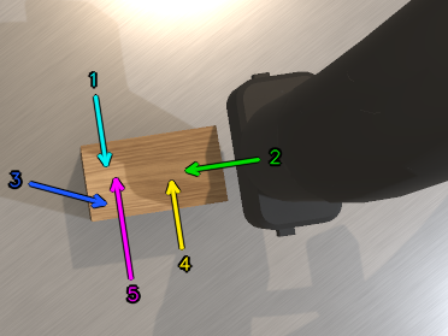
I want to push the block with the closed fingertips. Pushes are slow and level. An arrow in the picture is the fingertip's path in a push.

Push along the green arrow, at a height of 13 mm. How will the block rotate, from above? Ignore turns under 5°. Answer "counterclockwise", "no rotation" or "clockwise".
no rotation
